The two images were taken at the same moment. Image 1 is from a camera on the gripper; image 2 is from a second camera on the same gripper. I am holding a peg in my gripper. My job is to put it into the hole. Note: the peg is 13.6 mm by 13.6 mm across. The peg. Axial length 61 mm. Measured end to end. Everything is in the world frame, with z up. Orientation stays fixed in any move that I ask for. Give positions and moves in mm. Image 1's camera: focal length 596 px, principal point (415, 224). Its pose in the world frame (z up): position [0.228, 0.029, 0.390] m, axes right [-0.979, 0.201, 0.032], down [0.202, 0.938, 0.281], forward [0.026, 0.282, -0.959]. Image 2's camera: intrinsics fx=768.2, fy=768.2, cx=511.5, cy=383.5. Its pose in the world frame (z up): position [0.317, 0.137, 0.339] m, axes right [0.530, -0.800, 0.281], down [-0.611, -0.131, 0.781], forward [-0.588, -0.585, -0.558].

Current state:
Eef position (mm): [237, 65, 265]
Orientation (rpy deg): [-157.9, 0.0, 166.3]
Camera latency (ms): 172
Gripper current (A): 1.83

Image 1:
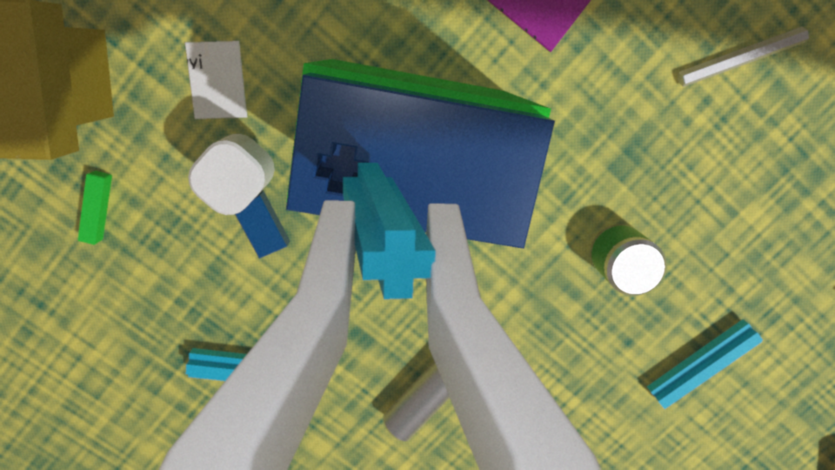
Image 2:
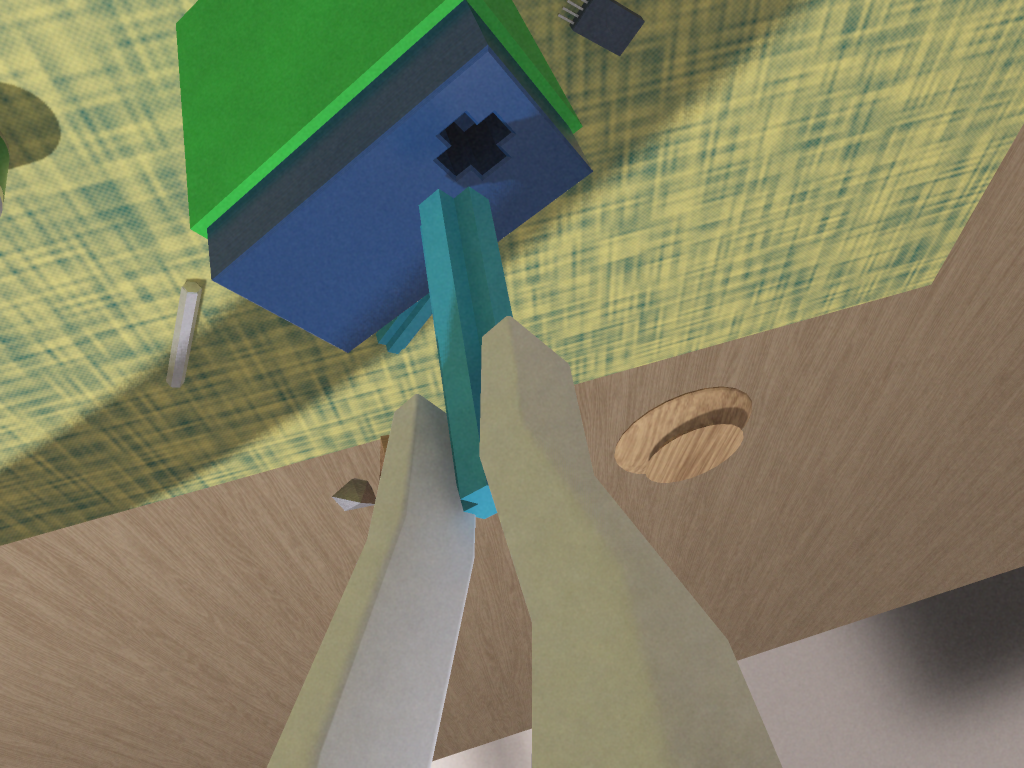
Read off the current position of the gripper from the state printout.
[237, 65, 265]

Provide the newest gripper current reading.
1.83 A

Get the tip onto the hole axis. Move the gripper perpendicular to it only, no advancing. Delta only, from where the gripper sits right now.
[8, -4, 0]

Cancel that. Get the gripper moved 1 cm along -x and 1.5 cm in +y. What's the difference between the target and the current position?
[-10, 15, 0]
